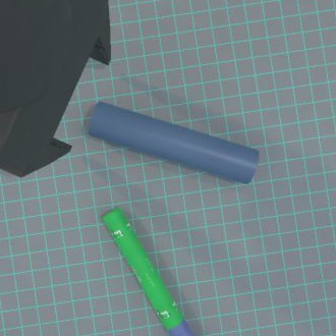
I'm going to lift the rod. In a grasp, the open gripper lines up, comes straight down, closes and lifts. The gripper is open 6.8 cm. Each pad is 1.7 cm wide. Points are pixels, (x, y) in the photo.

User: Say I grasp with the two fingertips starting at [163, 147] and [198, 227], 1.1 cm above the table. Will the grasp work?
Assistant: No
